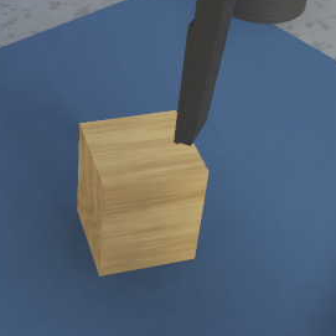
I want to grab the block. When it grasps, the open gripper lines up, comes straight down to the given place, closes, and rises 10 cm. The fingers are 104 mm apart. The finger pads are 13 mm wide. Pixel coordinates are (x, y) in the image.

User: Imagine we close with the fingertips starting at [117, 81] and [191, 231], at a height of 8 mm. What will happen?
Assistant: A finger hits the block on the way in.
